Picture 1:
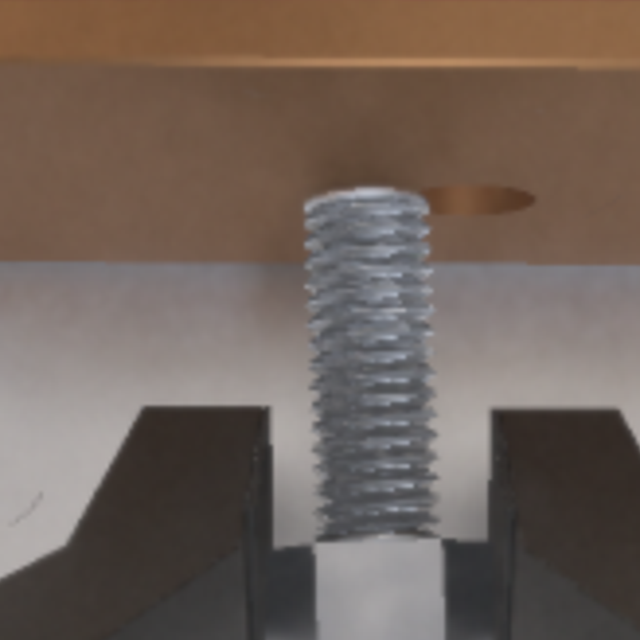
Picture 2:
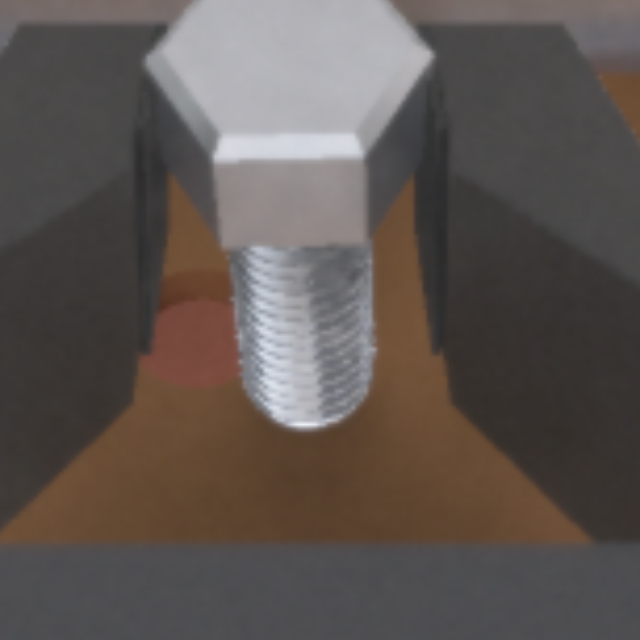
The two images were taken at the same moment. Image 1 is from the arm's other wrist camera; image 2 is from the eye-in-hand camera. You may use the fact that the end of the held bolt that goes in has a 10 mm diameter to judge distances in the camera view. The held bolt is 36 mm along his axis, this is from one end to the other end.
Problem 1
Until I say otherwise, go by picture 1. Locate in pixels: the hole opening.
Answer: (470, 200)
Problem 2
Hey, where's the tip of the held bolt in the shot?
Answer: (366, 201)
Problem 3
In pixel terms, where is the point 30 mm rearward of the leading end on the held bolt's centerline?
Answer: (379, 591)
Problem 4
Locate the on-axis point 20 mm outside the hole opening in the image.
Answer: (471, 449)
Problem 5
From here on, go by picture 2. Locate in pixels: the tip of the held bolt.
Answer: (308, 372)
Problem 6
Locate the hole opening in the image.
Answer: (198, 327)
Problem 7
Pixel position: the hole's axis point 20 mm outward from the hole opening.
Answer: (189, 164)
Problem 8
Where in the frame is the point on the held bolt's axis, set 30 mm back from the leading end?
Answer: (292, 113)
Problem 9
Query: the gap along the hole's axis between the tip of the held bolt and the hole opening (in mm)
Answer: 1 mm
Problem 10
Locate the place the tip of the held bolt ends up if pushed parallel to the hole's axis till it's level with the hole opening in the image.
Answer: (308, 380)
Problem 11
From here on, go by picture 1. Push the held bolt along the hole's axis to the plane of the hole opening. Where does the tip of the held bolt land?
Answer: (366, 186)
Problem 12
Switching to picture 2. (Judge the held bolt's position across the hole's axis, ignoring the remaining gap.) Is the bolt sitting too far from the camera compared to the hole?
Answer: No
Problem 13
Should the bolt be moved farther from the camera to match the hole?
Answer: Yes
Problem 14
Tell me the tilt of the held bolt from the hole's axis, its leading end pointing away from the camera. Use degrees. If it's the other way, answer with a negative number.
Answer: -0.1
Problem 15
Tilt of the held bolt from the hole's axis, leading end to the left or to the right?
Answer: right
